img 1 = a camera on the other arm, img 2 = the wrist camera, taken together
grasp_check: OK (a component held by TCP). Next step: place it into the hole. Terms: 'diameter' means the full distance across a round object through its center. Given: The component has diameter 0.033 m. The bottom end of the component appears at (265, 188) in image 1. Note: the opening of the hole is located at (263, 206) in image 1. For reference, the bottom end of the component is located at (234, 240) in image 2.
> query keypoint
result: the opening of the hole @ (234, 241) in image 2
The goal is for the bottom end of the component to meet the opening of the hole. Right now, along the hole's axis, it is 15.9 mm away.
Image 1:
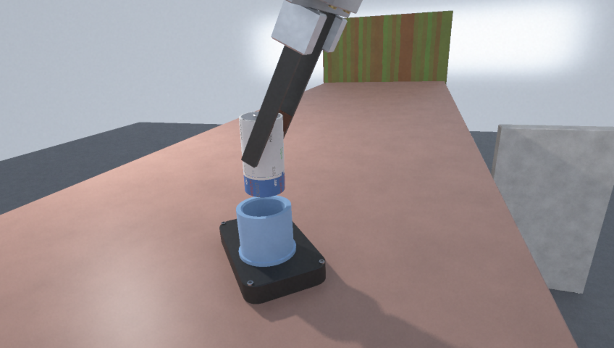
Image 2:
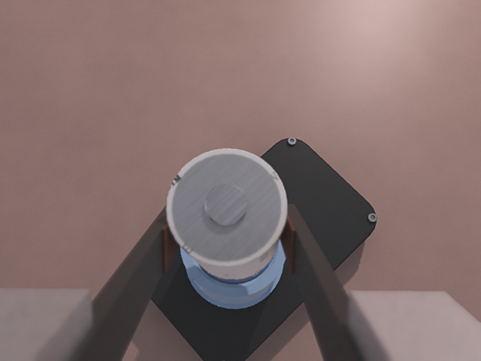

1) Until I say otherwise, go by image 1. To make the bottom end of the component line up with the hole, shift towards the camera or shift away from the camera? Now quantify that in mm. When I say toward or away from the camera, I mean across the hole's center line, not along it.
1 mm away
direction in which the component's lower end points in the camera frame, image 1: [0.00, 0.92, 0.39]
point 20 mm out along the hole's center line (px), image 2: (233, 231)

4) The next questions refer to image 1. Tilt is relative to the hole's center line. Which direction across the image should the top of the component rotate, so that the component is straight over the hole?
Left

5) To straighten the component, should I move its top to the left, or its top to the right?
Top to the left
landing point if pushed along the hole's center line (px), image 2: (235, 247)

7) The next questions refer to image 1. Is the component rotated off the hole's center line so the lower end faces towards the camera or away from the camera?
away

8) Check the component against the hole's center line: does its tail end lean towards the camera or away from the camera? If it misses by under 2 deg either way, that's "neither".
towards
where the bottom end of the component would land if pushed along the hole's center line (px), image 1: (266, 206)
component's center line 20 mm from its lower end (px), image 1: (263, 166)
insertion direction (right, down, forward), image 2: [-0.01, 0.32, 0.95]
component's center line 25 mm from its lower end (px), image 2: (232, 228)
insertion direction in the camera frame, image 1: [0.04, 0.94, 0.34]

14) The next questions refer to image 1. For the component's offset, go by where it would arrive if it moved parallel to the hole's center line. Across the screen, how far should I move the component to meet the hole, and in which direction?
2 mm to the left

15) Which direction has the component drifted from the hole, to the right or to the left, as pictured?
It has drifted to the right.
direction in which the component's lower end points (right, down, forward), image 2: [0.02, 0.27, 0.96]

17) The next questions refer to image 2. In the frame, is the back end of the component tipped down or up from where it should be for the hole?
down
